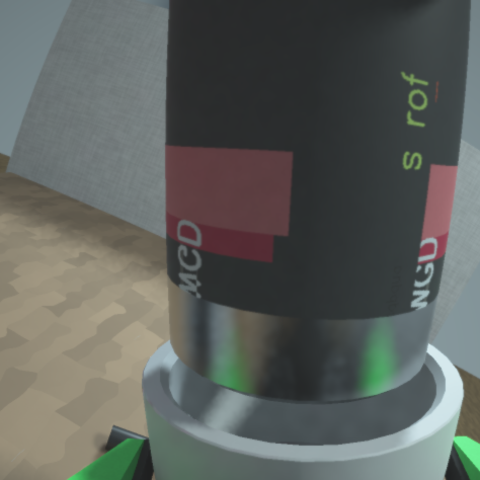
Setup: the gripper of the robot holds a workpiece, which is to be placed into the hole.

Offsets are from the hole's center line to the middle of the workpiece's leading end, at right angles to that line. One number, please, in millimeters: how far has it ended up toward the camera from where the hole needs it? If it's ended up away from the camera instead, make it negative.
+1.2 mm

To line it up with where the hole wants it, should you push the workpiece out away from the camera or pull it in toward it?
Push out

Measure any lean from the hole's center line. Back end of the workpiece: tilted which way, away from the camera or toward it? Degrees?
Toward the camera, 3°

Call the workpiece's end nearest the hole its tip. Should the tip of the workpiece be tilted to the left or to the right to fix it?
The tip should be tilted to the right.

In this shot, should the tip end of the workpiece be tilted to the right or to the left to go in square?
It should be tilted to the right.

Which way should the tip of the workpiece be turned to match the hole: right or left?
Right

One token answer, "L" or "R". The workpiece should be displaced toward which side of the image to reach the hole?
R

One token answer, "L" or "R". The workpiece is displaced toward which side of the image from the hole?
L

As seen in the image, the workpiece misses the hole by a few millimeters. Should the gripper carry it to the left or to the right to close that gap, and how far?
To the right, 1.5 mm
